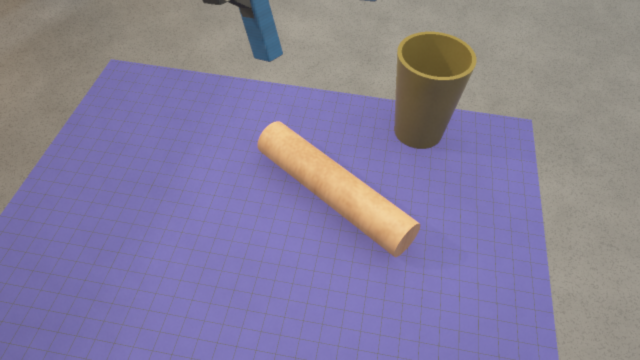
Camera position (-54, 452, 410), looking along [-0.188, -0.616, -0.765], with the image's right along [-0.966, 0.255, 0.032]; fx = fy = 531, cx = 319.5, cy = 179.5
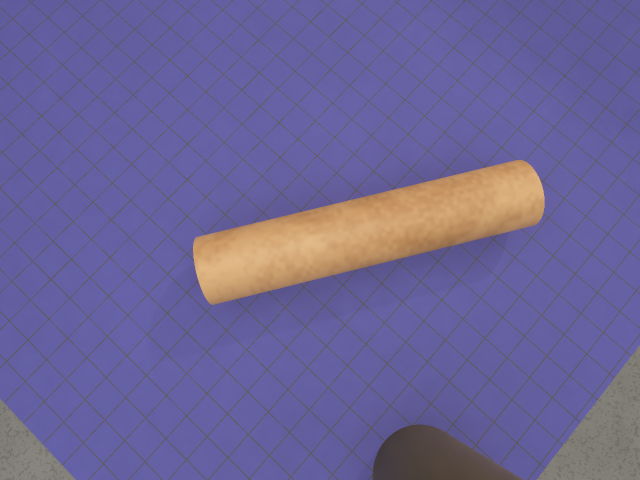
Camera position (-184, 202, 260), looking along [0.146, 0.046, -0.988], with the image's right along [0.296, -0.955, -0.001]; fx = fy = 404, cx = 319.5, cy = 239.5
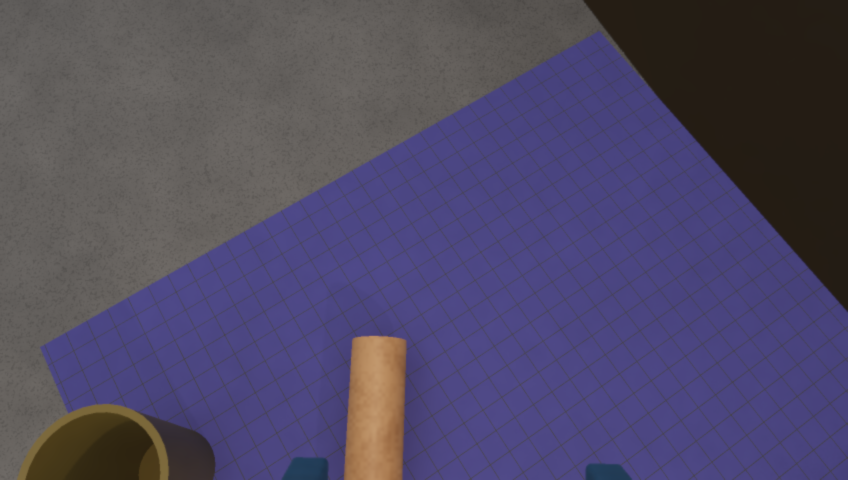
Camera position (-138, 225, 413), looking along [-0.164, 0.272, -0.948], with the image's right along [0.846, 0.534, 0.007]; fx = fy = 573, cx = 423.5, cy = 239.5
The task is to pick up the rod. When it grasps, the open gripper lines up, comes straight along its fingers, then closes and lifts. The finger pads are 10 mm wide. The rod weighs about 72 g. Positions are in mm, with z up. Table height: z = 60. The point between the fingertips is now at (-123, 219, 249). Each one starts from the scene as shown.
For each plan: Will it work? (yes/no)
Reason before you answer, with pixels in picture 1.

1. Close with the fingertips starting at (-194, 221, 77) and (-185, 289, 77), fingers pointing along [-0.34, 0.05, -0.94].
Open fingertips: (401, 202) and (422, 277)
Their height above the table: 17 mm
Way in: clear.
The fingers overlap it by 17 mm from their tips.
They meet a corner or a slope.
That's too steep for friction to hold.
Answer: no

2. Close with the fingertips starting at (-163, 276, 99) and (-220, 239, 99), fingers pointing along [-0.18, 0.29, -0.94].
Open fingertips: (392, 251) and (447, 196)
Their height above the table: 39 mm
Way in: clear.
Between the pads: nothing. They close 18 mm to the side of it.
Answer: no

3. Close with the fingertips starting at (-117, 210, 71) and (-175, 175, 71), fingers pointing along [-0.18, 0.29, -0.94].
Open fingertips: (304, 213) and (361, 168)
Their height above the table: 11 mm
Way in: clear.
The fingers overlap it by 24 mm from their tips.
Width at the pads: 31 mm
Once gripped, the pads press on it head-on.
Weight: about 72 g
Center of mass: (334, 184)
The pads can hold that.
Answer: yes

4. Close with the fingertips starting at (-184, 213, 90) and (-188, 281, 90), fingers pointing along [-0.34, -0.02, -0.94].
Open fingertips: (388, 186) and (426, 257)
Their height above the table: 30 mm
Way in: clear.
The fingers overlap it by 4 mm from their tips.
They meet a corner or a slope.
That's too steep for friction to hold.
Answer: no

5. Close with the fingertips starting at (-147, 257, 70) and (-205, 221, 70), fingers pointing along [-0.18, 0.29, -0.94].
Open fingertips: (358, 256) and (413, 204)
Their height above the table: 10 mm
Way in: clear.
The fingers overlap it by 25 mm from their tips.
Width at the pads: 31 mm
Once gripped, the pads press on it head-on.
Weight: about 72 g
Center of mass: (334, 184)
The pads can hold that.
Answer: yes

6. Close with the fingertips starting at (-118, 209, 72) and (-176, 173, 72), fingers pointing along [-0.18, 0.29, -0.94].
Open fingertips: (305, 212) and (361, 166)
Their height above the table: 12 mm
Way in: clear.
The fingers overlap it by 23 mm from their tips.
Width at the pads: 31 mm
Once gripped, the pads press on it head-on.
Weight: about 72 g
Center of mass: (334, 184)
The pads can hold that.
Answer: yes
